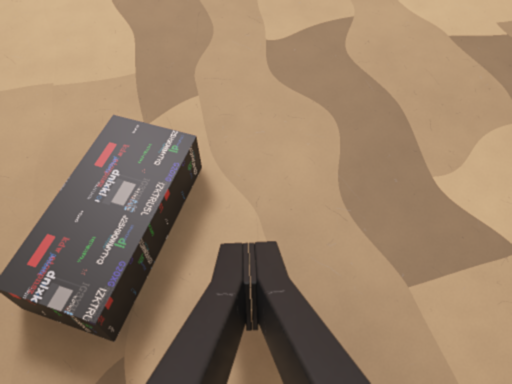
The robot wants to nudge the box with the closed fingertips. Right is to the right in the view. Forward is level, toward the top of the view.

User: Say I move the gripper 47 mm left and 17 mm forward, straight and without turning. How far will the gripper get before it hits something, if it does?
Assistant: About 33 mm

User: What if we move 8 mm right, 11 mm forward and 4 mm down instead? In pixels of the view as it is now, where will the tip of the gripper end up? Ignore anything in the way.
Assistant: (269, 244)
